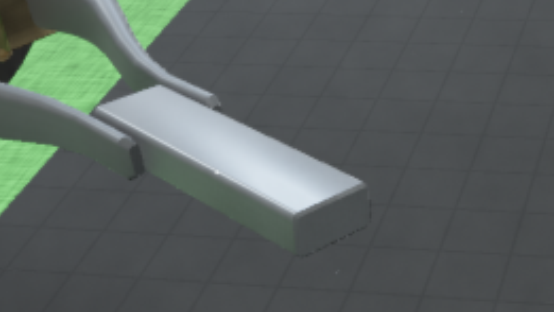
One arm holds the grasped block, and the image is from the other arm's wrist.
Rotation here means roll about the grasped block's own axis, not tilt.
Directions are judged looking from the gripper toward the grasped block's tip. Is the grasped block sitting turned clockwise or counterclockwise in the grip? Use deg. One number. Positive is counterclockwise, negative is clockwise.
5
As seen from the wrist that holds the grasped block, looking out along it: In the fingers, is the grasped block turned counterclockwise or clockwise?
counterclockwise
